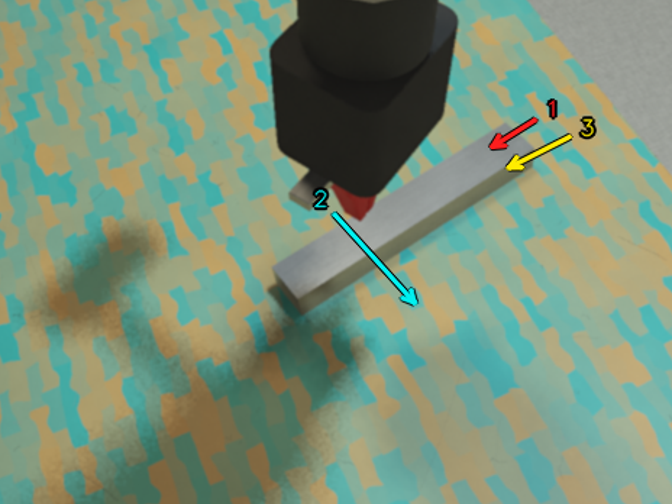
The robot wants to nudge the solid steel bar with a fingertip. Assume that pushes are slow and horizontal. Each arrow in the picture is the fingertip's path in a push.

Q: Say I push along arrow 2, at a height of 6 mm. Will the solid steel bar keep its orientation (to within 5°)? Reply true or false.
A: false
